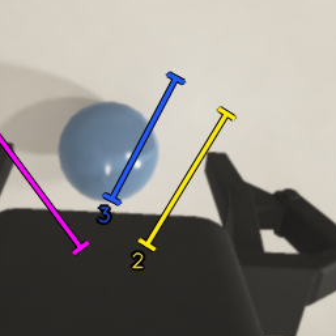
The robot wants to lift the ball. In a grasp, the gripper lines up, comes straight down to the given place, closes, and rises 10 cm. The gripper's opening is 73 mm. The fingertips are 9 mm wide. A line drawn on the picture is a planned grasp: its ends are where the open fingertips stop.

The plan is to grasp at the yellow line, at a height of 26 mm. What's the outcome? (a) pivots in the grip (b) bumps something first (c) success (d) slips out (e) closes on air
e
